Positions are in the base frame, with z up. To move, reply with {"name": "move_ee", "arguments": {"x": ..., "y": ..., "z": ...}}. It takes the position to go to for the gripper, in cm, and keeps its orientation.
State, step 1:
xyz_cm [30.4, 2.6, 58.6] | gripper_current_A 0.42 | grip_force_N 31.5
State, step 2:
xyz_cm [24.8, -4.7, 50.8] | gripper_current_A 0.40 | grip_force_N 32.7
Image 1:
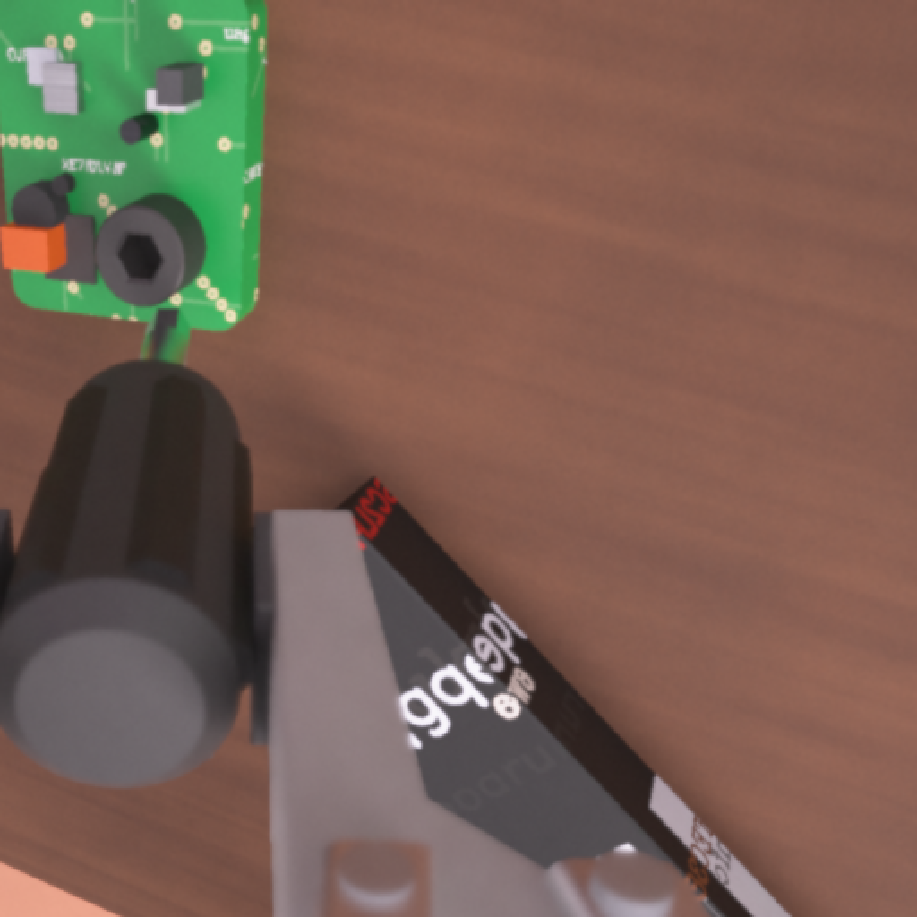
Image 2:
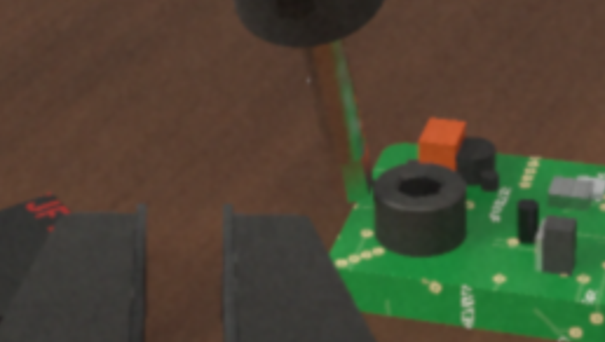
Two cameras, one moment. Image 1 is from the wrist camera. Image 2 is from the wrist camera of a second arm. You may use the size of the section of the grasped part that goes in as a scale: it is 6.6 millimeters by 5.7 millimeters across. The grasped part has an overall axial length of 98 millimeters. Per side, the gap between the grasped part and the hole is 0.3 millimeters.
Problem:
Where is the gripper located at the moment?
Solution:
[24.8, -4.7, 50.8]
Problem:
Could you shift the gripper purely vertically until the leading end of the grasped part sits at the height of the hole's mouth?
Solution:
{"name": "move_ee", "arguments": {"x": 24.8, "y": -4.7, "z": 50.7}}
